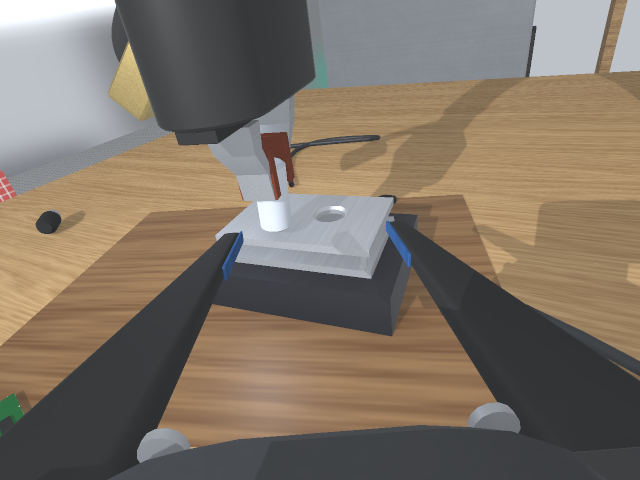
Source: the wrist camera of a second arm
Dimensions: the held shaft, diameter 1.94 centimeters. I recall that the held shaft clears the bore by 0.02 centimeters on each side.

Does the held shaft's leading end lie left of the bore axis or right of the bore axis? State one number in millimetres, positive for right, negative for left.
-36.0

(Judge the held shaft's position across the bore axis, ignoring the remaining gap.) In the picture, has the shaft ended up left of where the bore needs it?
Yes

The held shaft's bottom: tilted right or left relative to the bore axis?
left

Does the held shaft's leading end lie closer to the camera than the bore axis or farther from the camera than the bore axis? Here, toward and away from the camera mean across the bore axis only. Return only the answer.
closer
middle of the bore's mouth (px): (330, 213)
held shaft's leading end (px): (276, 226)
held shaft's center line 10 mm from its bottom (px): (274, 212)
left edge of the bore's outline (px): (316, 216)
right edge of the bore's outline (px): (344, 211)
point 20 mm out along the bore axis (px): (326, 186)
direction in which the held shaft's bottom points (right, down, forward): [0.06, 0.85, 0.52]
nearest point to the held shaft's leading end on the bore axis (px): (328, 203)
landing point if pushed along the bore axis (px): (279, 237)
